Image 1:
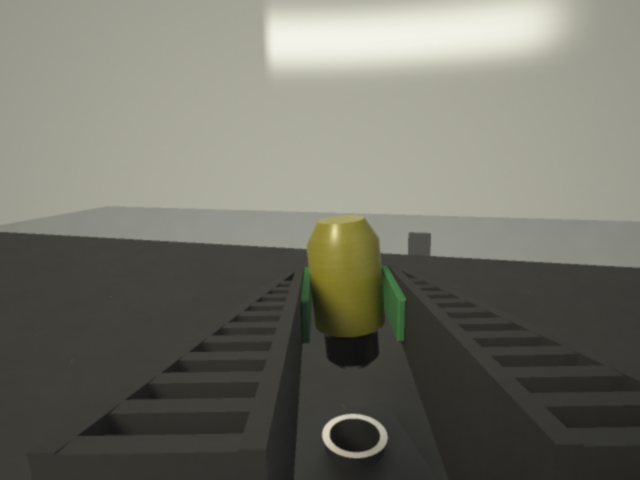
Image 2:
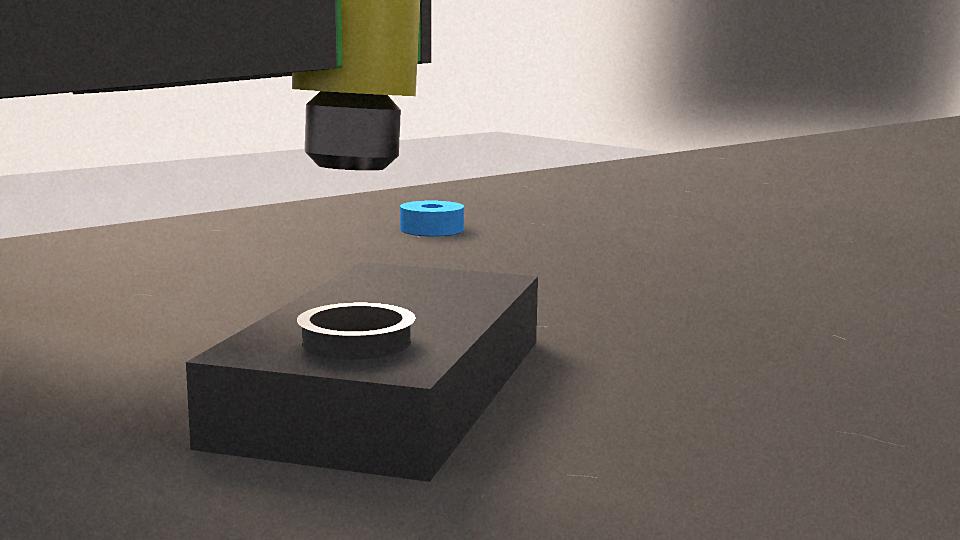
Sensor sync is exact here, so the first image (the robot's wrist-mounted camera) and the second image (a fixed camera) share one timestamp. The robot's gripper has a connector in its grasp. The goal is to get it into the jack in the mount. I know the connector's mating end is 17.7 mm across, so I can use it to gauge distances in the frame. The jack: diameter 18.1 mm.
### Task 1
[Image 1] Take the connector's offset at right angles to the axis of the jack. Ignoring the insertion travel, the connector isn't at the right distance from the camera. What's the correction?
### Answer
Move it farther from the camera.

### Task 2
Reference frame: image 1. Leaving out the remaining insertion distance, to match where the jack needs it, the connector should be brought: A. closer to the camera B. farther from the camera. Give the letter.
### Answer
B

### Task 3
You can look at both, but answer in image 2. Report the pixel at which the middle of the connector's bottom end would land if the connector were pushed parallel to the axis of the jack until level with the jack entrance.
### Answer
x=353, y=316

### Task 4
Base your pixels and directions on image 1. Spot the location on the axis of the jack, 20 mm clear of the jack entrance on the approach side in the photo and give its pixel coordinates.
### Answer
x=354, y=383

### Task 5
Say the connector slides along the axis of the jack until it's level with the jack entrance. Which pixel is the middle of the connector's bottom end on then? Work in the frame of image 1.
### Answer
x=353, y=436

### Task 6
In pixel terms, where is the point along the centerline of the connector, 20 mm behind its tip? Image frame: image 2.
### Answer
x=355, y=60

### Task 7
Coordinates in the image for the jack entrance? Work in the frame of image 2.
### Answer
x=356, y=318

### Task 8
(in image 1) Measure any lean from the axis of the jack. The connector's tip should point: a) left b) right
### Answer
a

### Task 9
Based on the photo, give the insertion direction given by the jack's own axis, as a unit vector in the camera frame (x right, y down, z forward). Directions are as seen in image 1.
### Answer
[0.02, 0.98, 0.22]

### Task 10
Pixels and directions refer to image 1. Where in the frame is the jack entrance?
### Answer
x=354, y=434

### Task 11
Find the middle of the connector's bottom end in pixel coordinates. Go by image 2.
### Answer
x=351, y=167

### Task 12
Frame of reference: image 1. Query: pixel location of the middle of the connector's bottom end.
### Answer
x=353, y=360

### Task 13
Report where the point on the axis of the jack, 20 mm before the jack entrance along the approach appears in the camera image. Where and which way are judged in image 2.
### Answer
x=355, y=217

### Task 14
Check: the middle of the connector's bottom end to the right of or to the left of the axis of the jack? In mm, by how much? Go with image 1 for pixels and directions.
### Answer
0.4 mm left
